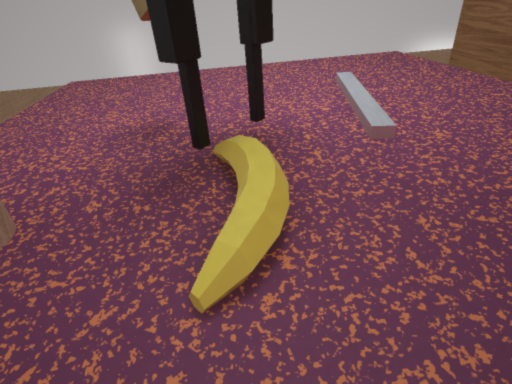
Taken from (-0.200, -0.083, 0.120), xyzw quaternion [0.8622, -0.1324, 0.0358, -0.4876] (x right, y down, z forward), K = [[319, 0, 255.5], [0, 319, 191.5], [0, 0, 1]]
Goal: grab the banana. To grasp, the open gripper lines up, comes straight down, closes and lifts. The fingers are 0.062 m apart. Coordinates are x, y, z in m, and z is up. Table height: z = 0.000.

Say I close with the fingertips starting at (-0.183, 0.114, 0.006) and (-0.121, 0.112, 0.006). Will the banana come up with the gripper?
Yes
